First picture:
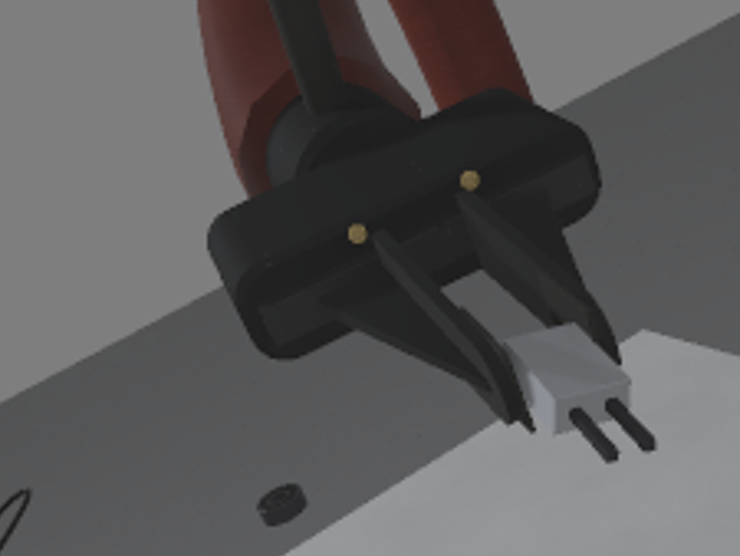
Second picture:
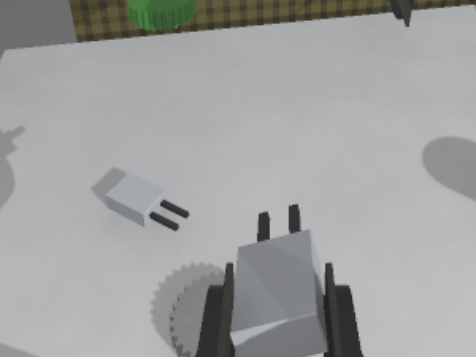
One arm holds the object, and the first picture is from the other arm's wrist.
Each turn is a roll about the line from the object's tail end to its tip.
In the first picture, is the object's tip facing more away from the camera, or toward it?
toward
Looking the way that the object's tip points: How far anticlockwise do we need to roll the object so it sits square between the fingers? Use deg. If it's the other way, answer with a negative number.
-16
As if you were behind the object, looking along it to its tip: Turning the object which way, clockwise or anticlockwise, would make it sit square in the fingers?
clockwise
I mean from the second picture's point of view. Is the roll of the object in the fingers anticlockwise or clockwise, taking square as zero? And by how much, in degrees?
anticlockwise, 16°
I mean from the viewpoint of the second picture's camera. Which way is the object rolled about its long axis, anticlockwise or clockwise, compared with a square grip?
anticlockwise
